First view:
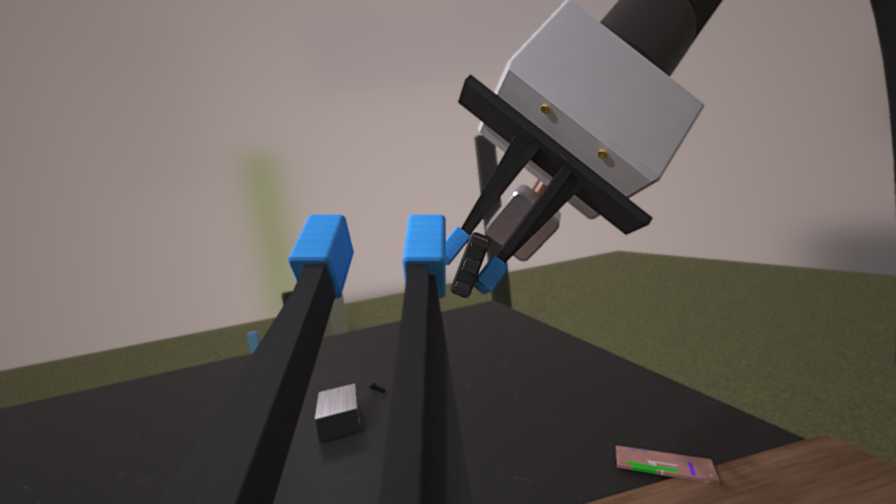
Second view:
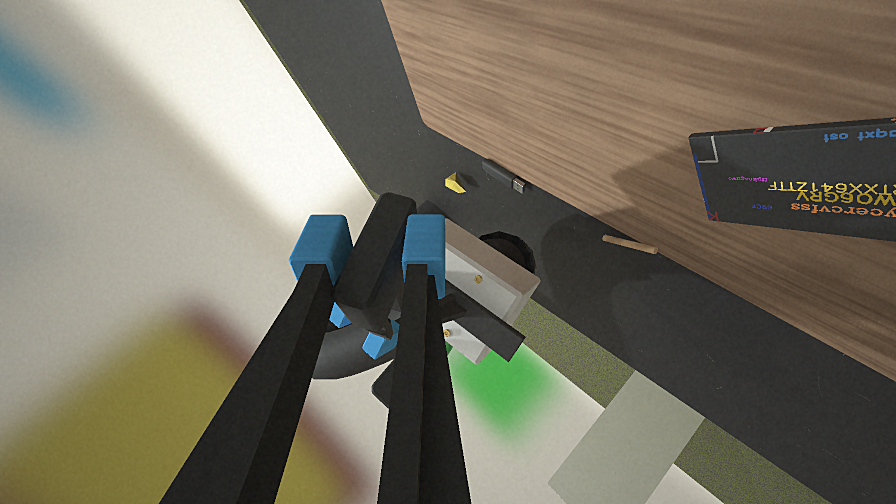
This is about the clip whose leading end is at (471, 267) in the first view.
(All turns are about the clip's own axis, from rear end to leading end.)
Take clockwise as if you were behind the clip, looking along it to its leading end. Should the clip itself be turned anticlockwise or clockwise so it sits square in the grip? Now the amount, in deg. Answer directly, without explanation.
Anticlockwise, 18°
